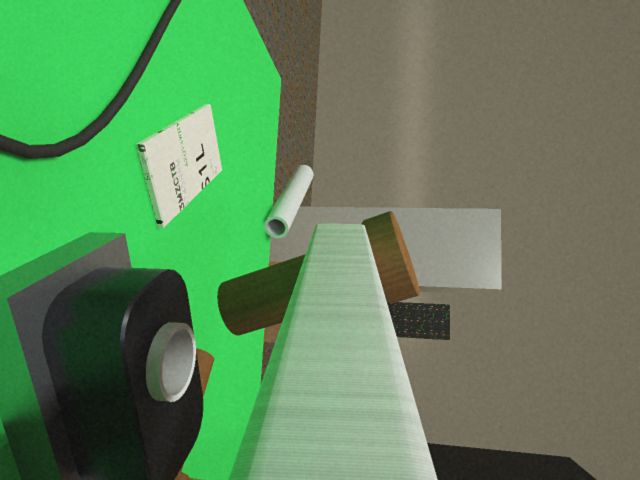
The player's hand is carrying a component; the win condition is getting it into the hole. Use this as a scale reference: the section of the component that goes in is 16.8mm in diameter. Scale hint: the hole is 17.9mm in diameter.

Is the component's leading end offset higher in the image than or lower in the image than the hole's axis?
Higher

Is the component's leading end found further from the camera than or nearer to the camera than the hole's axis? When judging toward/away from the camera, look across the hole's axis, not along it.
Further

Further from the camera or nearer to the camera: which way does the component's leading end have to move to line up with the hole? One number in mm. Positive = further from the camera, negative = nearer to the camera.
-8.4

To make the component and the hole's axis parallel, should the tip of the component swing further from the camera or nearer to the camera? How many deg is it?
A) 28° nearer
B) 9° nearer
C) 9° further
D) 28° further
B

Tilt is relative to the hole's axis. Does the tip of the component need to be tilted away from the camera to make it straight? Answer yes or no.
no

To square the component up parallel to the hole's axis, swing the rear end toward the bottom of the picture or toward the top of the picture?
Down

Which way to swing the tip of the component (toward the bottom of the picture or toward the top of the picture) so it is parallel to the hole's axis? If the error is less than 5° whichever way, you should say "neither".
Up
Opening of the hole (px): (178, 361)
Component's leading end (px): (232, 308)
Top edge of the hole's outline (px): (183, 328)
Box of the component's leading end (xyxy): [217, 281, 246, 335]
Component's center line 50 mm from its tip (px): (392, 256)
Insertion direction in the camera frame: [-0.99, -0.02, 0.17]
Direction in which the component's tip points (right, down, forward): [-0.92, 0.32, 0.23]
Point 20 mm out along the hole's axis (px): (247, 366)
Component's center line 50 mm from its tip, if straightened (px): (401, 316)
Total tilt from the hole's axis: 20°
